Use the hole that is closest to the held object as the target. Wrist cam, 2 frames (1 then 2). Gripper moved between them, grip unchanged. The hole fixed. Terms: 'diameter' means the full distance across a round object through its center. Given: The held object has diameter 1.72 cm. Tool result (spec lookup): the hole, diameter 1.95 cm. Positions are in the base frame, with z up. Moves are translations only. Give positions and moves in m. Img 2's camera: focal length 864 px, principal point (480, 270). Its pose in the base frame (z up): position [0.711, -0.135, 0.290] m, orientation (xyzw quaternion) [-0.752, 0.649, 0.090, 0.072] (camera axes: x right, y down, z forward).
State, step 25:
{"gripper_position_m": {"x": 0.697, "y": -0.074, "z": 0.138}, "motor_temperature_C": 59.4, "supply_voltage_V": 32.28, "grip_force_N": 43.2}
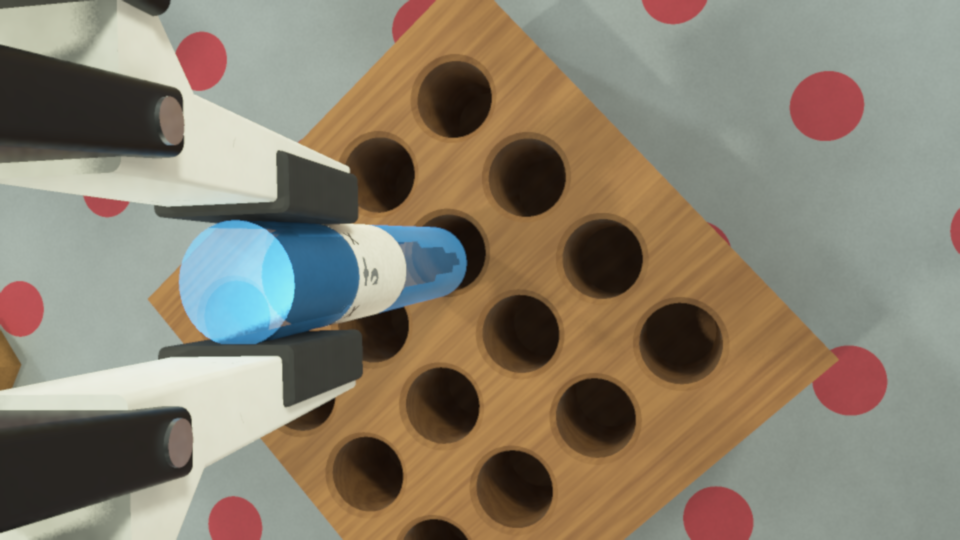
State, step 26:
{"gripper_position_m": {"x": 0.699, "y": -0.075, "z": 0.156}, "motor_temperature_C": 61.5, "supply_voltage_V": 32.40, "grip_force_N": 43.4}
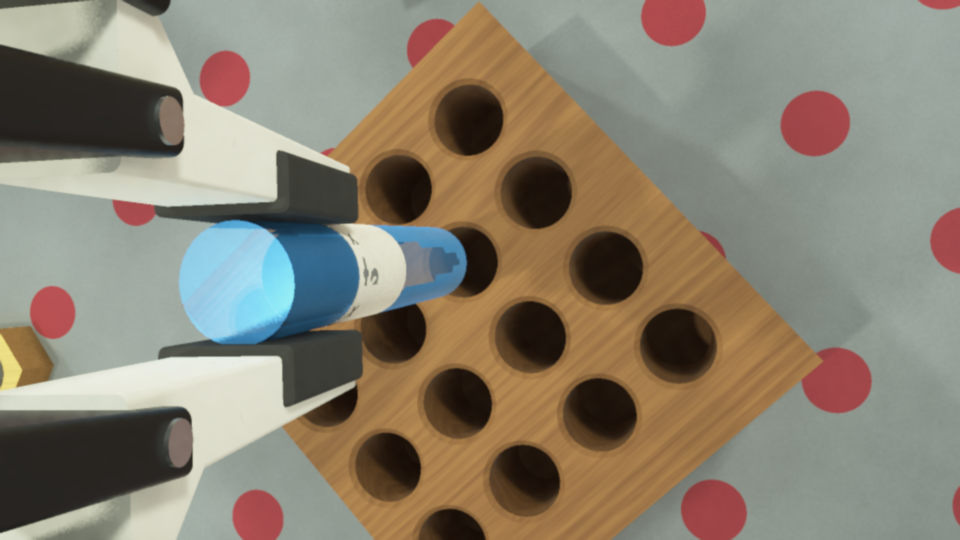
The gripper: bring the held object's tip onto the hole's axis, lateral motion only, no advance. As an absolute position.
{"x": 0.699, "y": -0.076, "z": 0.156}
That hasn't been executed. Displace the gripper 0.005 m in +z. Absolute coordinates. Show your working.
Now at {"x": 0.699, "y": -0.075, "z": 0.156}
Move by {"x": 0.000, "y": 0.000, "z": 0.005}
x: 0.699 + 0.000 = 0.699
y: -0.075 + 0.000 = -0.075
z: 0.156 + 0.005 = 0.161
So: {"x": 0.699, "y": -0.075, "z": 0.161}
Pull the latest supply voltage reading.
32.40 V
